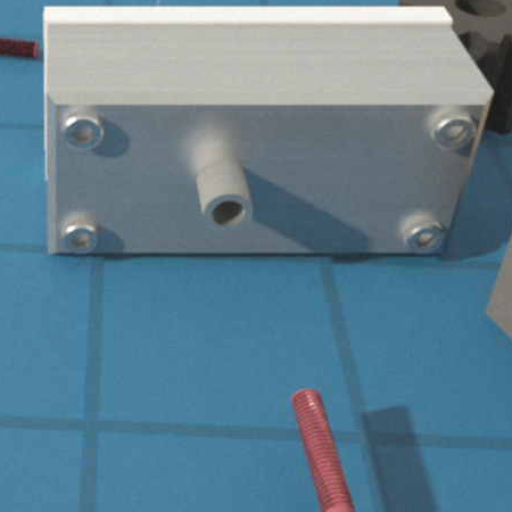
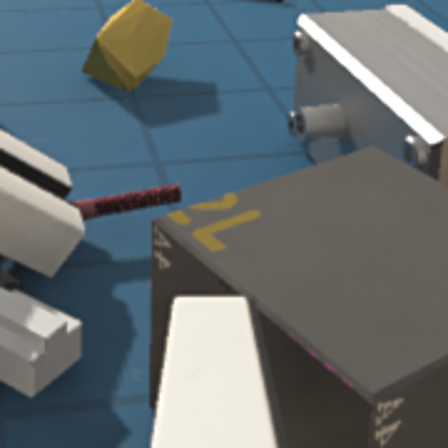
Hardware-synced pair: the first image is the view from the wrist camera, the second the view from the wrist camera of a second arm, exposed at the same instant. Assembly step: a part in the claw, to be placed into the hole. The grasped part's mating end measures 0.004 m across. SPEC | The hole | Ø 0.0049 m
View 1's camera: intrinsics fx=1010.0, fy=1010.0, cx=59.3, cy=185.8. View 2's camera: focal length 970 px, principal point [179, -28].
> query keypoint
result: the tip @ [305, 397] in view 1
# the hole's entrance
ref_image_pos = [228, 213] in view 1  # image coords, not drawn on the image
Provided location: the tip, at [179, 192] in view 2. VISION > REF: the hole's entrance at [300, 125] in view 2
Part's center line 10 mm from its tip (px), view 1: [323, 461]
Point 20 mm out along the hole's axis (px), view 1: [248, 305]
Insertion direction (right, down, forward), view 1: [0.00, -0.59, 0.81]
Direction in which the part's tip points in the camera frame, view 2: [0.96, -0.11, 0.27]
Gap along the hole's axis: 28.4 mm
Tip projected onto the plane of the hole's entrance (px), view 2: [310, 178]
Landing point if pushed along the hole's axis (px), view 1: [269, 258]

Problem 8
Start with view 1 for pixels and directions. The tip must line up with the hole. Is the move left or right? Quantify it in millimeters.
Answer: 4.5 mm left

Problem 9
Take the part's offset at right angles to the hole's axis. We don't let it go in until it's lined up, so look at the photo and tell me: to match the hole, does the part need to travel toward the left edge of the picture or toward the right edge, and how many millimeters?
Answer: Toward the left edge, 4.5 mm

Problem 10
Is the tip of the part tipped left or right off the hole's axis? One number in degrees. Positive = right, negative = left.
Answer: -1.4

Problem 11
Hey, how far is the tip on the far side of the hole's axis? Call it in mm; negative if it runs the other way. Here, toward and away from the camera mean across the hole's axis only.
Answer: 10.6

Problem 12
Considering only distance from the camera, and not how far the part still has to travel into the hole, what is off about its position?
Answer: It is too far from the camera

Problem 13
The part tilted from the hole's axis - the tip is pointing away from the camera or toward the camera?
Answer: Toward

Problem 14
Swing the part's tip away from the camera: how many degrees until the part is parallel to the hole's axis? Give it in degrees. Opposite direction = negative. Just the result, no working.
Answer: 3.6

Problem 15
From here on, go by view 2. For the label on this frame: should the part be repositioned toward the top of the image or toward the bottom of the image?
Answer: Top

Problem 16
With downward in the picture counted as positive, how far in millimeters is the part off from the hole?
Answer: +11.3 mm
